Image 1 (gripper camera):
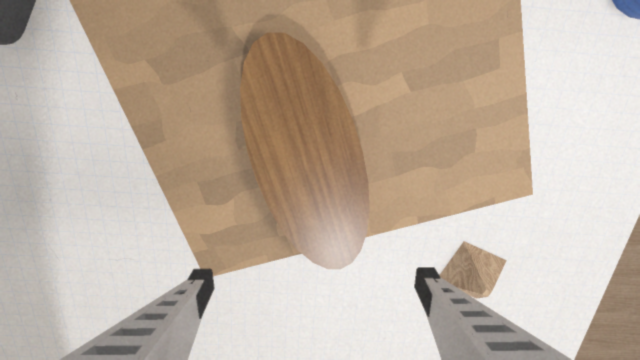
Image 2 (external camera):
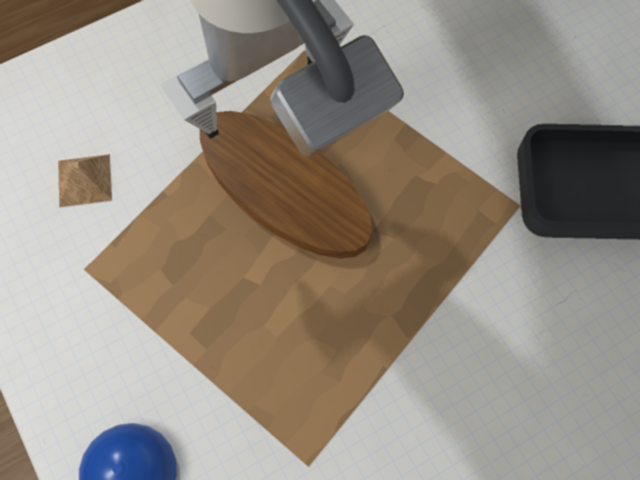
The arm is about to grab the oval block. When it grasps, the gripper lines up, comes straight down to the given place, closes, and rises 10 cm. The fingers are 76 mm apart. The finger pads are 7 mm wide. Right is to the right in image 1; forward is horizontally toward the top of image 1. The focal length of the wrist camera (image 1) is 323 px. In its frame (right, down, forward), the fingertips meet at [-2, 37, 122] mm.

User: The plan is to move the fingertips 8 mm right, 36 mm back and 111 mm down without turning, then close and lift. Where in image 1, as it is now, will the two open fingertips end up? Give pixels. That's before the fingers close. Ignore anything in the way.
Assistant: [274, 225] and [376, 225]

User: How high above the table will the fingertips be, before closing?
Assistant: 13 mm

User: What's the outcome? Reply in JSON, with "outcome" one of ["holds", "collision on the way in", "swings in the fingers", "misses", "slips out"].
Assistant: {"outcome": "holds"}
